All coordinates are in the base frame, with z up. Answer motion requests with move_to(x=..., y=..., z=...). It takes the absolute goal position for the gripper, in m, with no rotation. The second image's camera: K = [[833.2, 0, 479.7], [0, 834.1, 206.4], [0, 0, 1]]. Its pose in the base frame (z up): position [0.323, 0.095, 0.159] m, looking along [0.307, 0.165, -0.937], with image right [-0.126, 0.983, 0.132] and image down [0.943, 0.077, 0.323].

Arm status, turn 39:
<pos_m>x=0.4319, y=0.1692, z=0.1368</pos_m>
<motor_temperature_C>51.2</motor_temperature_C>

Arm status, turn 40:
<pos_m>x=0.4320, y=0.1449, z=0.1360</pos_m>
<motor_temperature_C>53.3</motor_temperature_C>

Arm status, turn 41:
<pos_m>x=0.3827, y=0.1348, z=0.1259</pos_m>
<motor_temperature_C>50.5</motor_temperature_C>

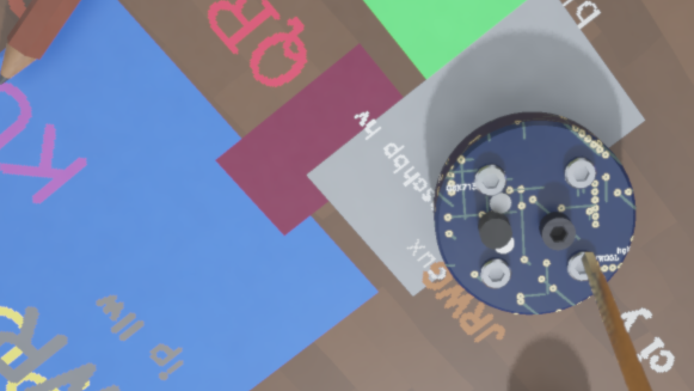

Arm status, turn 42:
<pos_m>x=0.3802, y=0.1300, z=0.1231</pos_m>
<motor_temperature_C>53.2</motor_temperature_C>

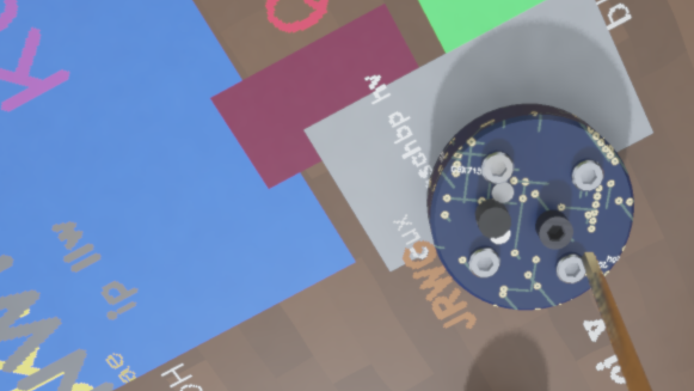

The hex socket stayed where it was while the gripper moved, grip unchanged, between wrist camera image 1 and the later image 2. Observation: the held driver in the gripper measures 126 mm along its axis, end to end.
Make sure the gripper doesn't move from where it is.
move_to(x=0.3802, y=0.1300, z=0.1231)
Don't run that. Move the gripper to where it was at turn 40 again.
move_to(x=0.4320, y=0.1449, z=0.1360)
